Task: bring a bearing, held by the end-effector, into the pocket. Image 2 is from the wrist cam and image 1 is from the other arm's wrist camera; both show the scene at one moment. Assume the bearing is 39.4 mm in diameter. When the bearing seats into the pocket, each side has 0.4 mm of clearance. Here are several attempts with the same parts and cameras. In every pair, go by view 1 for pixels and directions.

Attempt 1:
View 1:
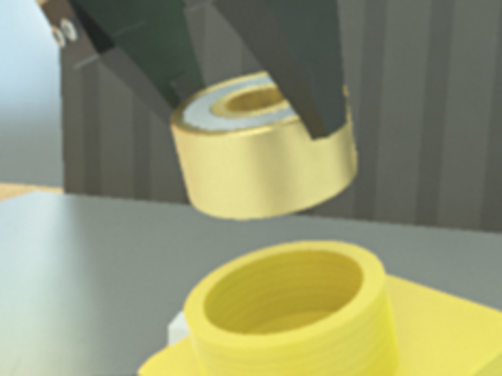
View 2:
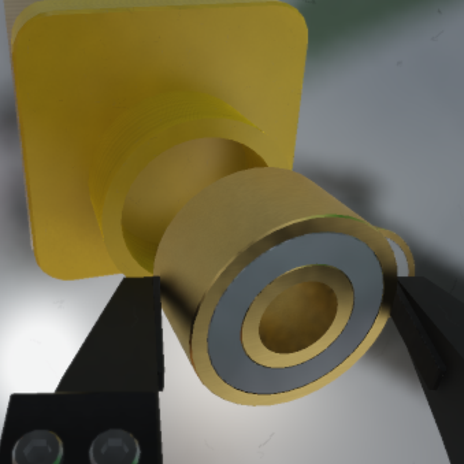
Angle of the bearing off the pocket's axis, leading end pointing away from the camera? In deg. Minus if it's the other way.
3.0

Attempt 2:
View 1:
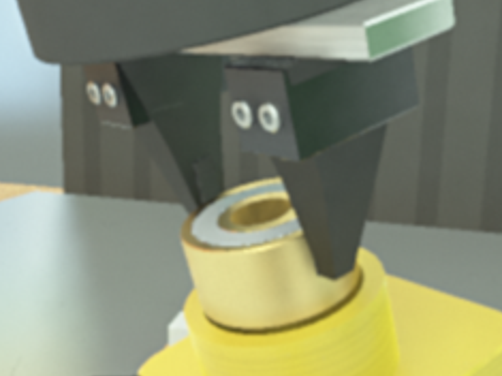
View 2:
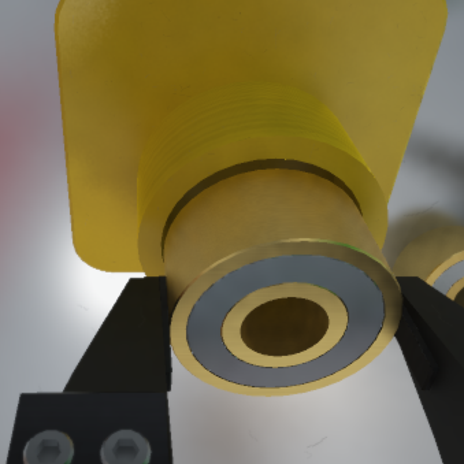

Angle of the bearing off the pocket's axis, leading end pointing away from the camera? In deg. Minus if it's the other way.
0.0

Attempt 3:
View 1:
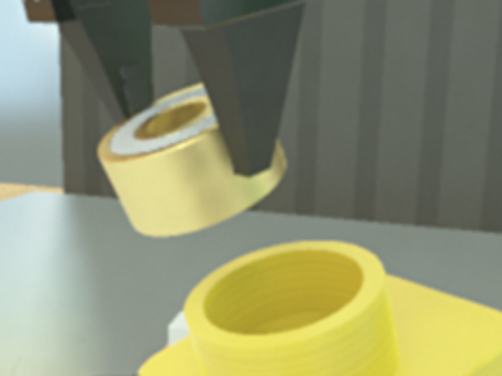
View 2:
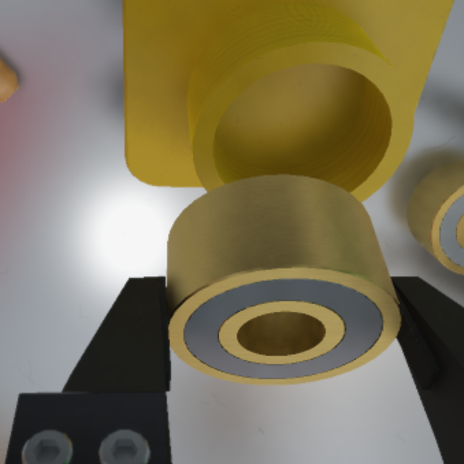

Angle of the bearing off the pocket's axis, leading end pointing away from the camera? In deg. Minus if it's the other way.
2.5

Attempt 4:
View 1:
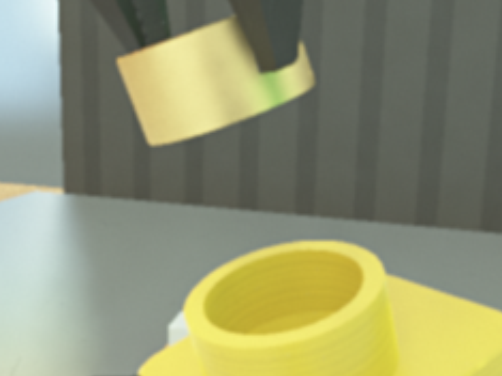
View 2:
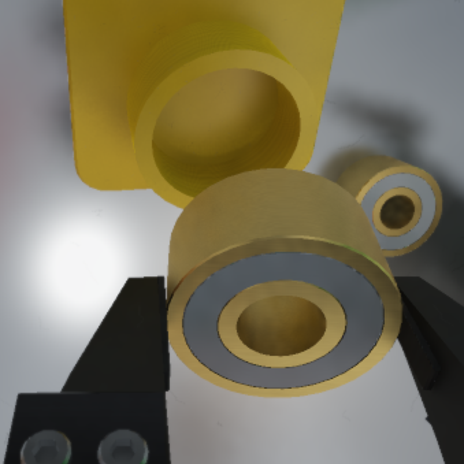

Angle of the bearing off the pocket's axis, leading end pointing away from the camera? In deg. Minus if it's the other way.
-9.3
